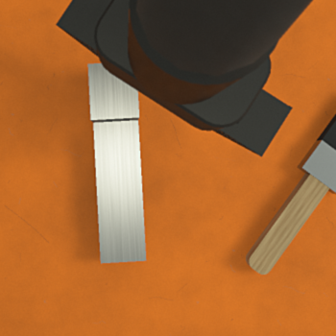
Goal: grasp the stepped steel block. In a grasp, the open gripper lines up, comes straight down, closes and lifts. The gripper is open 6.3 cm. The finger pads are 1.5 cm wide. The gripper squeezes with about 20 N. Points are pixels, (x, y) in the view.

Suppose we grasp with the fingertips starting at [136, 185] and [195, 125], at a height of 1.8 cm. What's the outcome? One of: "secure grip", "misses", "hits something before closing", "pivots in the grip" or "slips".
misses
